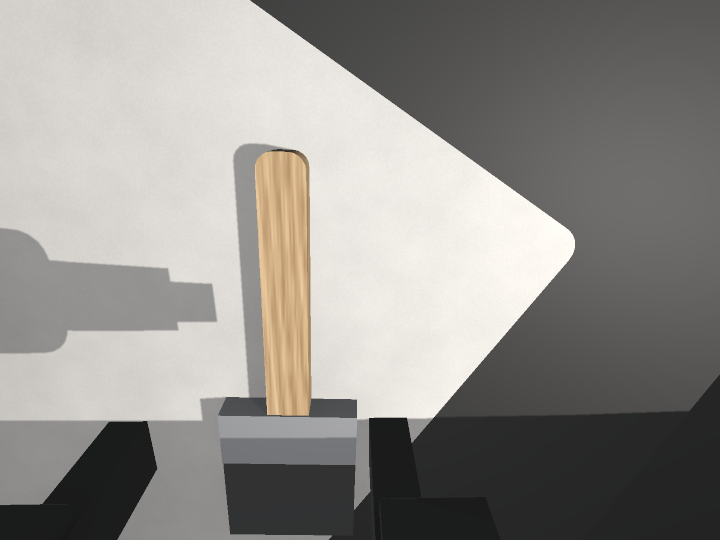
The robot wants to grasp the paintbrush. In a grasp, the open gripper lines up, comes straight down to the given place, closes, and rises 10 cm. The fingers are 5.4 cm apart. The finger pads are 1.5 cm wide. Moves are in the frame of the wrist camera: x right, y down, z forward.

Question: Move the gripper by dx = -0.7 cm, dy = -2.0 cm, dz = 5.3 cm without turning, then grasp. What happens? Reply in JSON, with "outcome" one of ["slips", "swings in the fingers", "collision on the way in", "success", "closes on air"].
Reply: {"outcome": "closes on air"}

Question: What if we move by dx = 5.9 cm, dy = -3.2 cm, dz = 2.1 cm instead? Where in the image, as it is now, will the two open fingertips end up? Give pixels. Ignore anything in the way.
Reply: (383, 306) and (561, 304)

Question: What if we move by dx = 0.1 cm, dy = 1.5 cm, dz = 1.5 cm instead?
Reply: (183, 472) and (370, 469)

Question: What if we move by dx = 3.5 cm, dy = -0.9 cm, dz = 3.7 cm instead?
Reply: (310, 369) and (467, 367)

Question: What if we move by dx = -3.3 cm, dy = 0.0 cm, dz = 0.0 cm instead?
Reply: (26, 440) and (240, 437)

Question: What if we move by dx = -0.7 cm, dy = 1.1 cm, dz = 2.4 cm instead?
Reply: (169, 447) and (344, 444)
